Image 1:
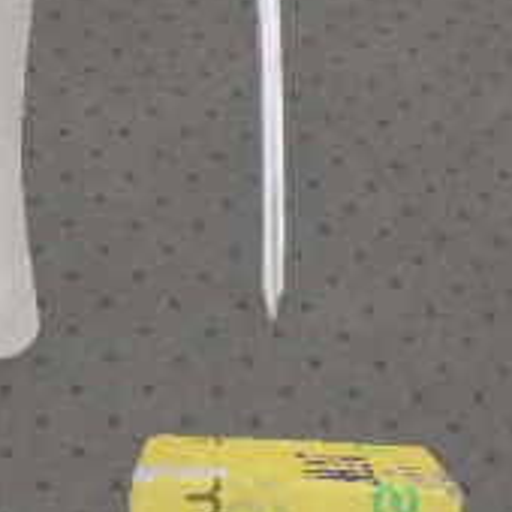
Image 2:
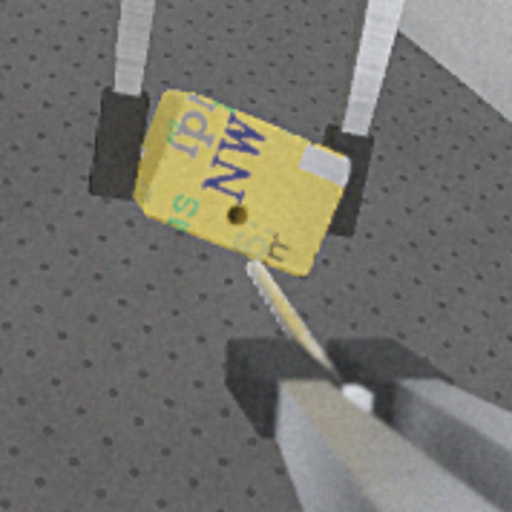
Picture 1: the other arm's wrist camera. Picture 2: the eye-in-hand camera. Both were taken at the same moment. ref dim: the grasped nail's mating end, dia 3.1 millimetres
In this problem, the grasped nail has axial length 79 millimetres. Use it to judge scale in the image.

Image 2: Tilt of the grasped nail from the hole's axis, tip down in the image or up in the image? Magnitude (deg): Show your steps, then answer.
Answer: Tip at [250, 262]
50 mm back along its center line: [303, 342]
If it were straight, that would be at [312, 324]
The difference has a component of 18.0 px down in the image
At about 6.87 px/mm, that's 18.0 / 6.87 = 2.6 mm
Its back end leans asin(2.6 / 50) = 3° that way, so its tip points up in the image
Answer: 3 degrees up

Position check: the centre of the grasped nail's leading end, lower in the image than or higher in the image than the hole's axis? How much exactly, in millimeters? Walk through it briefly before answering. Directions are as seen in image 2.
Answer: Tip at [250, 262], hole at [238, 216]
Gap along the axis ≈ 15.1 mm
Pushed straight in, it lands at [237, 249]
Its miss has a component of 32.8 px down in the image
Scale that way ≈ 5.0 px/mm
Offset = 32.8 / 5.0 = 6.6 mm
Answer: 6.6 mm lower
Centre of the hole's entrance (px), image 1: [290, 449]
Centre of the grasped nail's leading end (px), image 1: [272, 321]
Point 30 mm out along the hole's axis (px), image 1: [294, 201]
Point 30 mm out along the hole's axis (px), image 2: [267, 240]
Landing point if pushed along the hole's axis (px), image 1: [269, 439]
